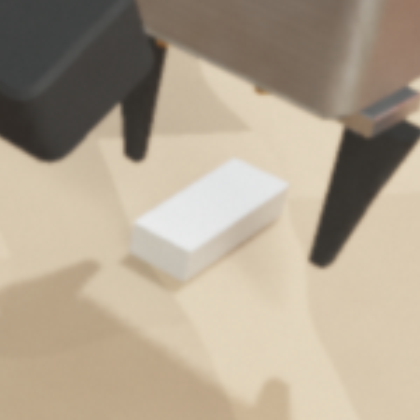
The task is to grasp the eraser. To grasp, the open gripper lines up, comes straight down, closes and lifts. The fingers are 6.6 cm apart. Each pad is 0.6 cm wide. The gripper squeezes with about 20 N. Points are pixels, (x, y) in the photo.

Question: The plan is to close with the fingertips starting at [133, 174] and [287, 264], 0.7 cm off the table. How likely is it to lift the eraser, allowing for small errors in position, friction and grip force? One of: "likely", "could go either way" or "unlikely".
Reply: likely
